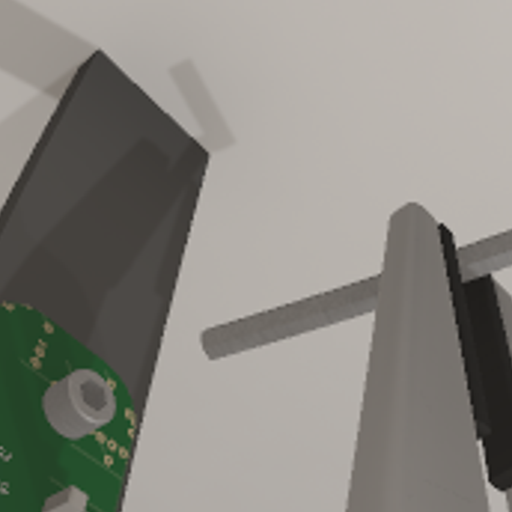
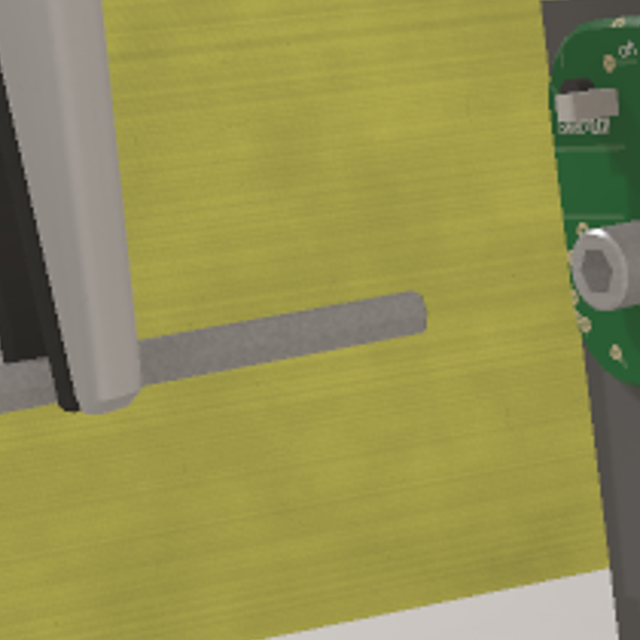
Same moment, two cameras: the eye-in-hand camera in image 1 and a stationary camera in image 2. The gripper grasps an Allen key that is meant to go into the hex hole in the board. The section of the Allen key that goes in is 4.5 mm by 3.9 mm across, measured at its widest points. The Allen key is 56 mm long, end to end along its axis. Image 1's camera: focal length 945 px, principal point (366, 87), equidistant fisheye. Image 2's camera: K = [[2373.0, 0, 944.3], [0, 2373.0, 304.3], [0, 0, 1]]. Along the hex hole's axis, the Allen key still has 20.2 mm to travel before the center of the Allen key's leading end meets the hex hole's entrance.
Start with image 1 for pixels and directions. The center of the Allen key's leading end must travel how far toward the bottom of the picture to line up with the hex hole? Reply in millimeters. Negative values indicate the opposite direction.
-2.3
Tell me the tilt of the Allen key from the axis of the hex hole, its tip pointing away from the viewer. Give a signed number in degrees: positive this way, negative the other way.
-9
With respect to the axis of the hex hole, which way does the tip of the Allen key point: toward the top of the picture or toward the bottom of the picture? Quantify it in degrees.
up, 14°
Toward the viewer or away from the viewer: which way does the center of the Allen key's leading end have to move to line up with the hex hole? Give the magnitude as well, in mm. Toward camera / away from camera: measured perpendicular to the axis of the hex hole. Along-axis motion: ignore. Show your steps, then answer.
Image 1: tip at (207, 345), hex hole at (93, 395)
Image 2: tip at (420, 311), hex hole at (596, 271)
Let g be the gap along the axis, d the offset away from image 1's camera, and s the offset downward in image 1
s ≈ 2.3 mm
In image 1 it looks 16.2 mm out along the axis: 0.73 g + 0.68 d - 0.01 s = 16.2
In image 2 it looks 0.1 mm across the axis (down is positive): 0.76 d - 0.65 s = 0.1
Solving: g = 20.3 mm, d = 2.1 mm
=> toward, 2.1 mm
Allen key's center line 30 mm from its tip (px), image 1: (423, 277)
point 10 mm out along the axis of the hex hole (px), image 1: (139, 367)
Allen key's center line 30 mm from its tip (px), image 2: (105, 369)
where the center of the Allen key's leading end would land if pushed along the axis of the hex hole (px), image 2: (578, 275)
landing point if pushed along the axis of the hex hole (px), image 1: (110, 403)
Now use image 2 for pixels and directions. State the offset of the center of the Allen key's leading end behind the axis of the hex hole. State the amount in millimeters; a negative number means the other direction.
+3.0
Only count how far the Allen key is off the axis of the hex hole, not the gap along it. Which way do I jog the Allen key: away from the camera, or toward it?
toward
